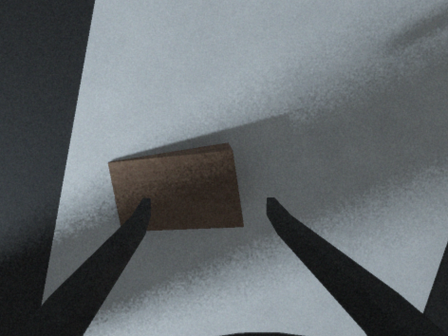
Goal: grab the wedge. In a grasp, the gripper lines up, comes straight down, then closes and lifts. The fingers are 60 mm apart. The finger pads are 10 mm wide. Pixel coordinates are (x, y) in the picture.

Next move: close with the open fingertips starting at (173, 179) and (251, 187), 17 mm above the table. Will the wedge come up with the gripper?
No
